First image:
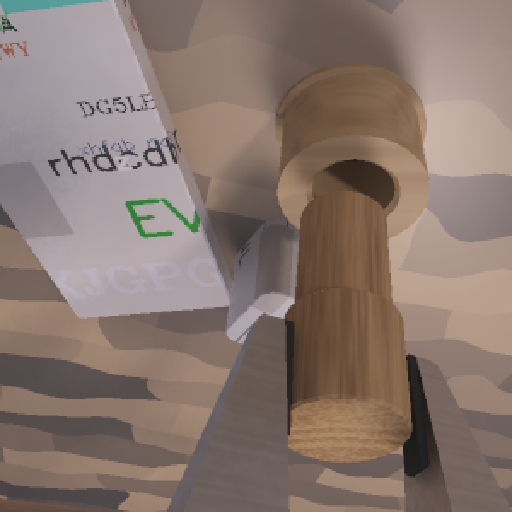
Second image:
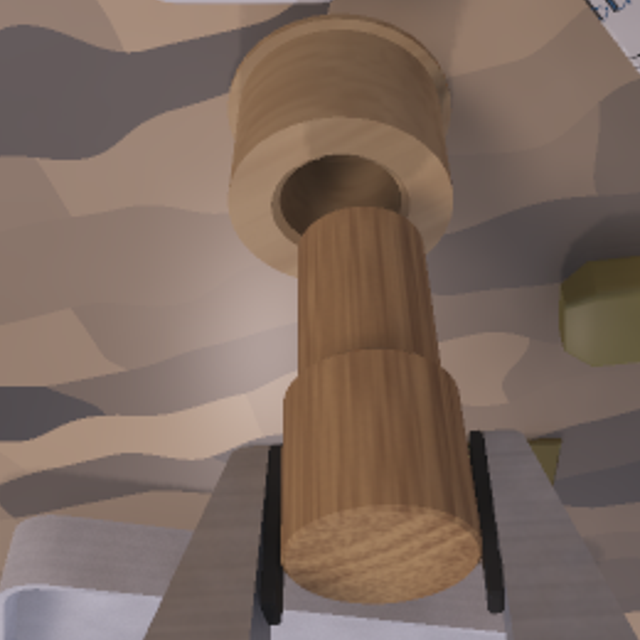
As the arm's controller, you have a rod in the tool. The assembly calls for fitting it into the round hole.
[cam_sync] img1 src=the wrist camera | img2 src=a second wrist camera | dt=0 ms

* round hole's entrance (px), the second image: (340, 207)
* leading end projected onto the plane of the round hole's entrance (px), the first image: (342, 190)
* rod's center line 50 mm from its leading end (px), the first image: (343, 426)
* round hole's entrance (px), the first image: (353, 194)
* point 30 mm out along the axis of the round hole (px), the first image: (358, 296)
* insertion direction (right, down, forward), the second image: [-0.01, -0.69, 0.73]
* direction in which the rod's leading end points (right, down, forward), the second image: [-0.04, -0.68, 0.73]
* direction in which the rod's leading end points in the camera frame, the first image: [0.02, -0.67, 0.74]
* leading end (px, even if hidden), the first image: (343, 216)
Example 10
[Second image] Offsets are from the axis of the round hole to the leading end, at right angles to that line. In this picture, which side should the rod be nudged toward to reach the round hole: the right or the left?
It should be nudged toward the left.
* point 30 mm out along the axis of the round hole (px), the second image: (342, 355)
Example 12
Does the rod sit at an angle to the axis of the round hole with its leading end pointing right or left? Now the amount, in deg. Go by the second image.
left, 1°
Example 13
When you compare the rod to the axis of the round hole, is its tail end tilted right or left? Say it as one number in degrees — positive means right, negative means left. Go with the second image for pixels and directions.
1
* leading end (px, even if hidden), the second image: (360, 244)
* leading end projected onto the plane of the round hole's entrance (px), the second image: (359, 206)
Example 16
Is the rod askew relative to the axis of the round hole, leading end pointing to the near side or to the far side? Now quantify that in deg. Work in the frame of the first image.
far side, 1°
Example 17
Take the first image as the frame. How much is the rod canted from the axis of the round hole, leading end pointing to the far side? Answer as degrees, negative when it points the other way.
1
